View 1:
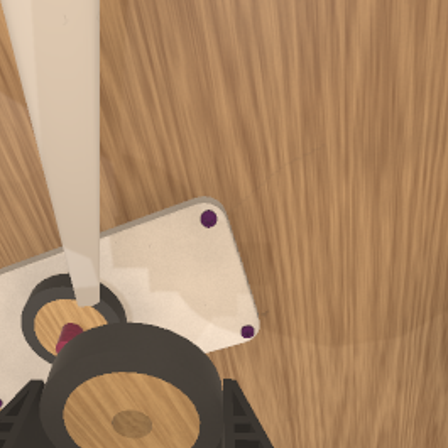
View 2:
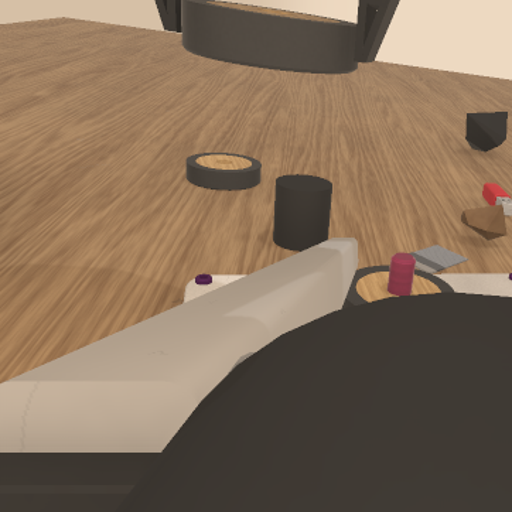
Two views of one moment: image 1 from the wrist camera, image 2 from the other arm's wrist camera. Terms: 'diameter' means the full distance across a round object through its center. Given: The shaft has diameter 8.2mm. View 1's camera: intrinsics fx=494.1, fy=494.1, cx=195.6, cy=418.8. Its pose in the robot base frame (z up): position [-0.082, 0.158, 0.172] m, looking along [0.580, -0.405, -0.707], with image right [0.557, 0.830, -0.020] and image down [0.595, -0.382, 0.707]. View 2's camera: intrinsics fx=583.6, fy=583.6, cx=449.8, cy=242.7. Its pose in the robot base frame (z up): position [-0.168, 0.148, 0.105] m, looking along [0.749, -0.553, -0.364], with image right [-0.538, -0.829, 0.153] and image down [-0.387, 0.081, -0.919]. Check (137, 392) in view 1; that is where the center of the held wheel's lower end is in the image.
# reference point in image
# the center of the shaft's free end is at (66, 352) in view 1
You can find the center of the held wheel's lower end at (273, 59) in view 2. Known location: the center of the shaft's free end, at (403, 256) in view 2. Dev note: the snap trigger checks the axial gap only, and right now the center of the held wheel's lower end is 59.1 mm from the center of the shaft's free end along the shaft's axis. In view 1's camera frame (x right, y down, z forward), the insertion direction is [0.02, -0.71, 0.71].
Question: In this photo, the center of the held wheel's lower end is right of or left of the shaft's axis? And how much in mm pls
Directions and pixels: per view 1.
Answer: Right, 21.4 mm

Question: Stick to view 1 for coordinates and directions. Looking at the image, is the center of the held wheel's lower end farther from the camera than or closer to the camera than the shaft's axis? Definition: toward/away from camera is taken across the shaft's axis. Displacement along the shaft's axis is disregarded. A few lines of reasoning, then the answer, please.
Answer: View 1: leading end at (137, 392), shaft at (66, 352)
View 2: leading end at (273, 59), shaft at (403, 256)
Let g be the gap along the axis, d the offset away from view 1's camera, and s the offset to the right in view 1
s ≈ 21.4 mm
In view 1 it looks 3.2 mm out along the axis: 0.64 g + 0.76 d - 0.07 s = 3.2
In view 2 it looks 41.2 mm out along the axis: 0.92 g + 0.37 d + 0.14 s = 41.2
Solving: g = 59.0 mm, d = -43.5 mm
=> Closer
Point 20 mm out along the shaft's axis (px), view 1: (53, 389)
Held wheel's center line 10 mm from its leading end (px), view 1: (132, 423)
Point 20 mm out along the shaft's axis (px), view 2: (411, 198)
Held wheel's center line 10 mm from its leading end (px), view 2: (275, 13)
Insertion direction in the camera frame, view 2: [-0.15, 0.92, 0.36]
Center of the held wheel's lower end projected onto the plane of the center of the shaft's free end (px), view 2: (264, 286)
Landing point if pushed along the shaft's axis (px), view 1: (157, 265)

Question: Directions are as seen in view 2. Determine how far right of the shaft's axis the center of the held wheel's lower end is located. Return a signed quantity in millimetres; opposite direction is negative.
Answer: -39.5

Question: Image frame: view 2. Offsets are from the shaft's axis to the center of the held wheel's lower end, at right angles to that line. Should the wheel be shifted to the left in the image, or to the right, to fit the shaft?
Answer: It should be shifted to the right.
